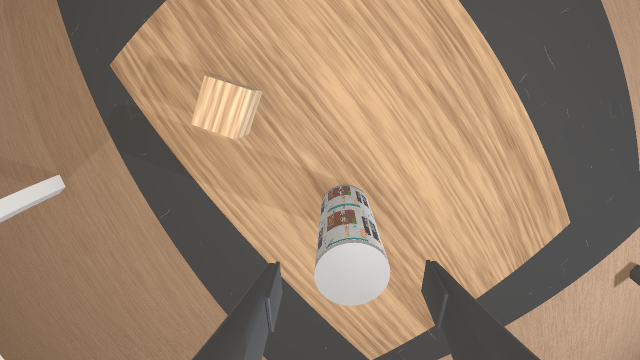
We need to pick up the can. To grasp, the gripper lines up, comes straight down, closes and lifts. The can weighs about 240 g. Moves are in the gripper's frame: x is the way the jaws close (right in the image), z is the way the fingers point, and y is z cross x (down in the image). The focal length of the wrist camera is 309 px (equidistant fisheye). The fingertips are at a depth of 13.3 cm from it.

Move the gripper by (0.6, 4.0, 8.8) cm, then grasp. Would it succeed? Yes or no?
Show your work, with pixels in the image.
Open fingertips: (309, 257) and (394, 256)
Their height above the table: 11.0 cm
Way in: clear.
The fingers overlap it by 2.4 cm from their tips.
Width at the pads: 5.2 cm
Once gripped, the pads press on it head-on.
Weight: about 240 g
Center of mass: (347, 234), 0.1 cm horizontally from the middle of where it's gripped
The pads can hold that.
Answer: Yes
